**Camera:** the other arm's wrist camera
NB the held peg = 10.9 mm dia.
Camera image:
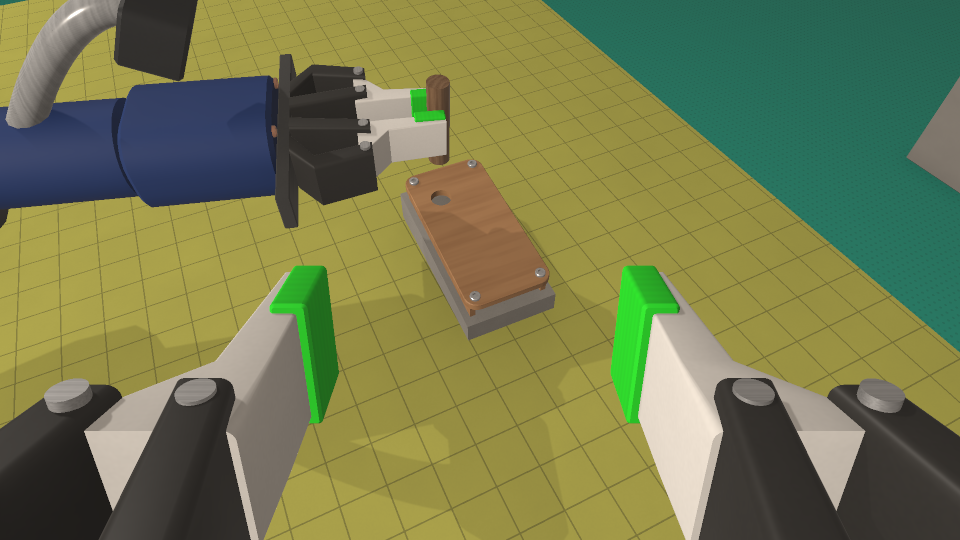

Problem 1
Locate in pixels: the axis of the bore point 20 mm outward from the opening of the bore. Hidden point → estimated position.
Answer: (439, 172)

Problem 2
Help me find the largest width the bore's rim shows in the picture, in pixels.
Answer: 21 px

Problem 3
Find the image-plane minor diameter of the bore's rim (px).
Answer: 15 px

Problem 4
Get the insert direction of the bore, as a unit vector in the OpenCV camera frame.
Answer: [-0.01, 0.60, 0.80]

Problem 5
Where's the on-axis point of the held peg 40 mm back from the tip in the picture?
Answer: (438, 94)

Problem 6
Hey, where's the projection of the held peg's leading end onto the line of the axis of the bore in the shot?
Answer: (439, 154)

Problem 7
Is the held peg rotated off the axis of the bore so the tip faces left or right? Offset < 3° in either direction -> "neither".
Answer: neither

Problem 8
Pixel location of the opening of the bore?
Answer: (441, 197)

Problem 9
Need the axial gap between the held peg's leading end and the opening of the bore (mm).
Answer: 33 mm

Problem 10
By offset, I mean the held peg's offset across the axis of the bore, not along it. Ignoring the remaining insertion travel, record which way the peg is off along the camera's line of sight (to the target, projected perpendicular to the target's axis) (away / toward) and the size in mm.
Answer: Toward, 2 mm

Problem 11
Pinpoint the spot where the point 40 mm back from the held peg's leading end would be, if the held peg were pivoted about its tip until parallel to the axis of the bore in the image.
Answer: (436, 94)

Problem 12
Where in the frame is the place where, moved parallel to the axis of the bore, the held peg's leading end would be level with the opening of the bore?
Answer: (441, 200)

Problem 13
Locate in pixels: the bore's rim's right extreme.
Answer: (451, 197)

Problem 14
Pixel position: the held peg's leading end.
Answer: (439, 157)

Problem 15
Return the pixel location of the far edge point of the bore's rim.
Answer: (440, 190)

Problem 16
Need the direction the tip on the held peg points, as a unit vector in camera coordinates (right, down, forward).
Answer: [-0.03, 0.60, 0.80]
